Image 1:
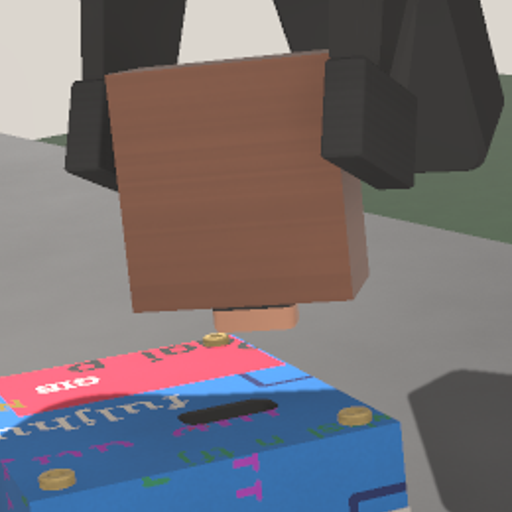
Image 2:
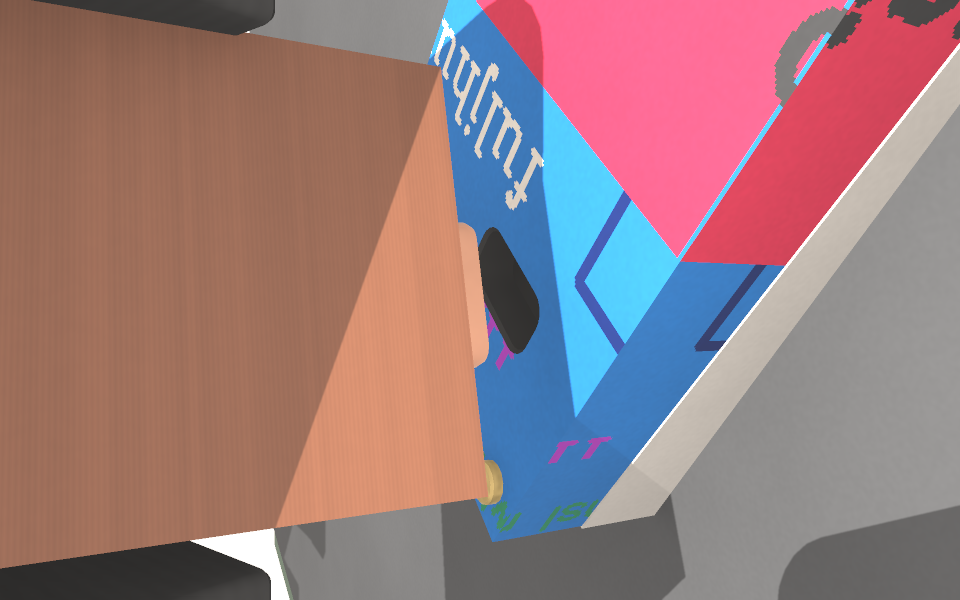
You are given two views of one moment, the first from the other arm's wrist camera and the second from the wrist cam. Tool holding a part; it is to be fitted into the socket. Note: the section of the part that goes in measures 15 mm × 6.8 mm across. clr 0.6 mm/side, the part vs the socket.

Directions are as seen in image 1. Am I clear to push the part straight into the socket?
Not yet. Twist the part 33° counterclockwise, as seen from its back end. Move the part 6.8 mm left and 10.6 mm towards the camera. Then slide it straight in.
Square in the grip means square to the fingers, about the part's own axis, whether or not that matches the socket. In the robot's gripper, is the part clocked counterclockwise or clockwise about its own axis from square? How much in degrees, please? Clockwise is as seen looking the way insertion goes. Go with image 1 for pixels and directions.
counterclockwise, 14°
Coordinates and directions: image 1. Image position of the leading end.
(257, 326)
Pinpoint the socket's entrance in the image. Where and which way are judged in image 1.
(227, 411)
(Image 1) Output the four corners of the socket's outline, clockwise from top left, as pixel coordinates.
(176, 415), (263, 397), (279, 407), (190, 425)
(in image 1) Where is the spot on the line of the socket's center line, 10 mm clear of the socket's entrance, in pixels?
(221, 355)
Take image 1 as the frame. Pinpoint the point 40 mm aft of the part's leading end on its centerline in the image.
(234, 105)
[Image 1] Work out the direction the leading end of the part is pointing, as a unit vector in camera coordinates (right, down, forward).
[0.11, 0.98, 0.14]
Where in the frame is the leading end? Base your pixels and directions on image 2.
(467, 297)
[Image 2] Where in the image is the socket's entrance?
(503, 288)
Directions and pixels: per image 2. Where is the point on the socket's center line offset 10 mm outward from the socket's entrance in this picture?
(432, 287)
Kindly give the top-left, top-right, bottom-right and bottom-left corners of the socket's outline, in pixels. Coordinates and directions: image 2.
(491, 222), (542, 311), (516, 358), (470, 269)
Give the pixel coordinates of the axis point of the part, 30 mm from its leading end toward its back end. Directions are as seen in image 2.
(153, 295)
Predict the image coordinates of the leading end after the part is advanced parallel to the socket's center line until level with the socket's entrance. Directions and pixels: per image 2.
(561, 297)
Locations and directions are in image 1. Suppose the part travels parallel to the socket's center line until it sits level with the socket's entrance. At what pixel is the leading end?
(264, 391)
